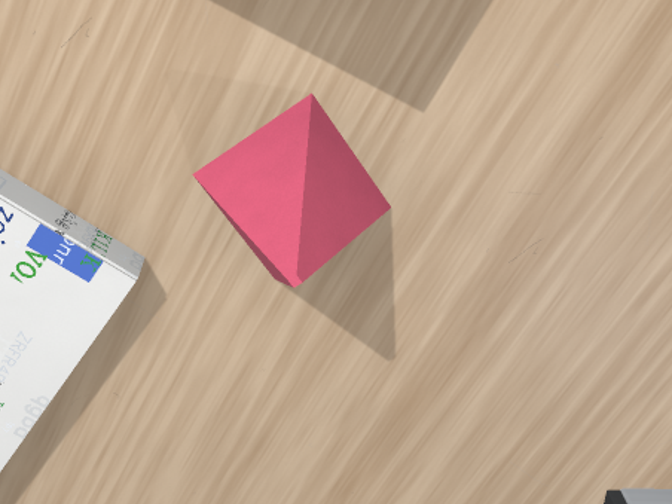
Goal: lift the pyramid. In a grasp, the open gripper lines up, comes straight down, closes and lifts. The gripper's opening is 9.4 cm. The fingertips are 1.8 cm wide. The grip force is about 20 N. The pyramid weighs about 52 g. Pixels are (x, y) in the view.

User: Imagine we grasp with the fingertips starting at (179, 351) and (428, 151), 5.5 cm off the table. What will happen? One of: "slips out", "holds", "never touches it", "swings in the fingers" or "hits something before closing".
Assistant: holds
